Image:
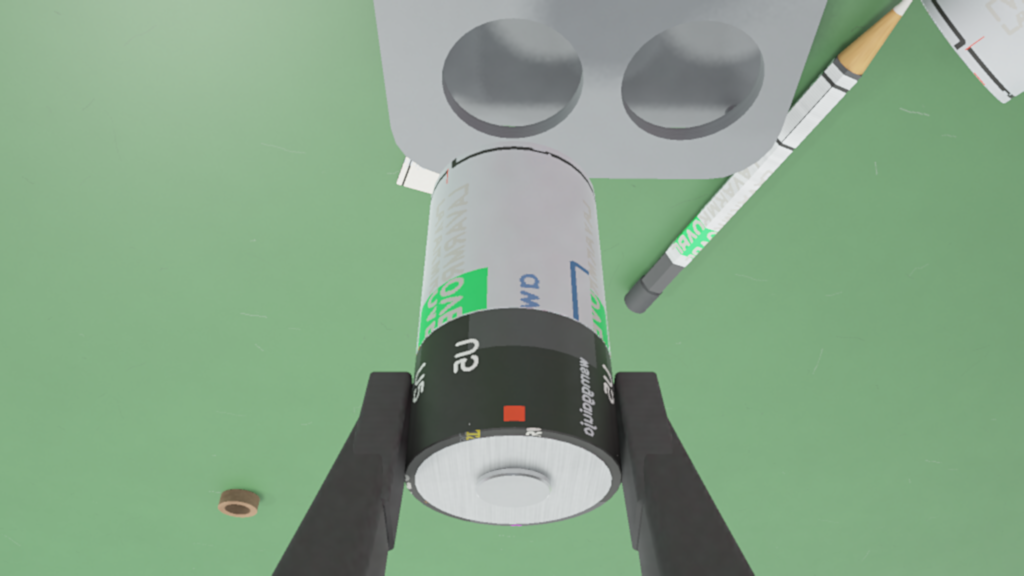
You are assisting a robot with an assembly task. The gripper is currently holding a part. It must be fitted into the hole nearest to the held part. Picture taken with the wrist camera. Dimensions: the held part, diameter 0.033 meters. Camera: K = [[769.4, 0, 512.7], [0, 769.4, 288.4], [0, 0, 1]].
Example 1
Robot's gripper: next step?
It's lined up and straight, so guide it straight in.
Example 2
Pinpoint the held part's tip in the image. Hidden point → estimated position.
(513,203)
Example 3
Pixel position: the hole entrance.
(512,82)
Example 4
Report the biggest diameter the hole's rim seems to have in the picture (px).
141
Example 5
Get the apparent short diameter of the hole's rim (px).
119
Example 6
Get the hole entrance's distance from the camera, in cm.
18.8 cm
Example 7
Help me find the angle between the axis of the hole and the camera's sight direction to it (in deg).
35
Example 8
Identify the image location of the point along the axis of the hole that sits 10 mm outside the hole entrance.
(512,108)
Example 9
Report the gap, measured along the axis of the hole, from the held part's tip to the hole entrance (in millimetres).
41
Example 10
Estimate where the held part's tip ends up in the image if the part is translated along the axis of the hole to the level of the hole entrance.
(513,83)
